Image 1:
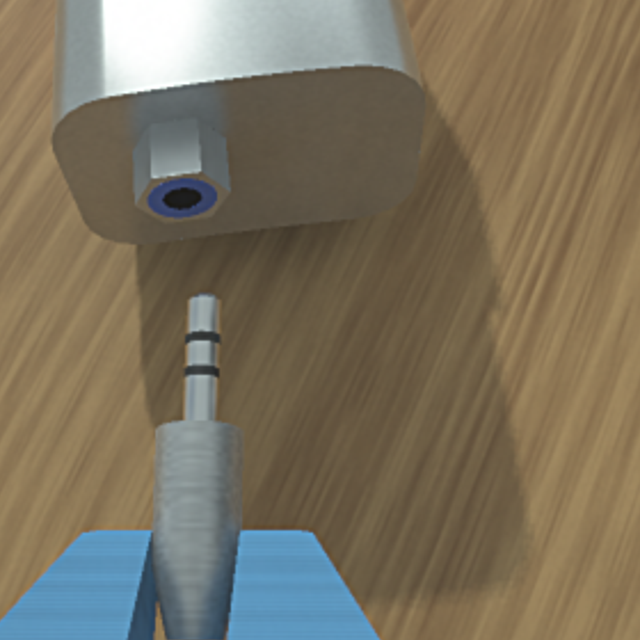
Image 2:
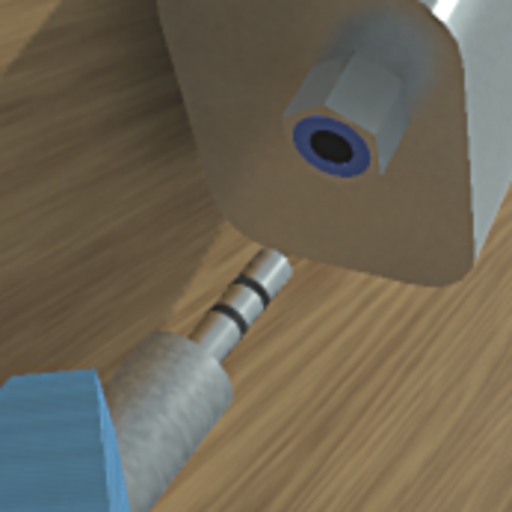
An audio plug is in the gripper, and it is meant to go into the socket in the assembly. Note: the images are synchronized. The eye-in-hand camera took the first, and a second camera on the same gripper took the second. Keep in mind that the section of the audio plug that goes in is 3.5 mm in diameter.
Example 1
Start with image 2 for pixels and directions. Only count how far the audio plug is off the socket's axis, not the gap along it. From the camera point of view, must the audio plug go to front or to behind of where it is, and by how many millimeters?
To front, 1.4 mm
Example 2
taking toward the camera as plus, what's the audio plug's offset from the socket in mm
-1.4 mm
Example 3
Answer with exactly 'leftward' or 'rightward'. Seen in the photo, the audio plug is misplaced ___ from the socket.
rightward
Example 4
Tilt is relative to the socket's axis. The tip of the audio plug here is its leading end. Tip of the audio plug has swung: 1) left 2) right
2
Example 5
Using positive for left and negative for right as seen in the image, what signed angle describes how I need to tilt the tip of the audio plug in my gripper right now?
8°
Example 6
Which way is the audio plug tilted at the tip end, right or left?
Right
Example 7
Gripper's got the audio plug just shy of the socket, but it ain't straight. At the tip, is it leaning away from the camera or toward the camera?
Away
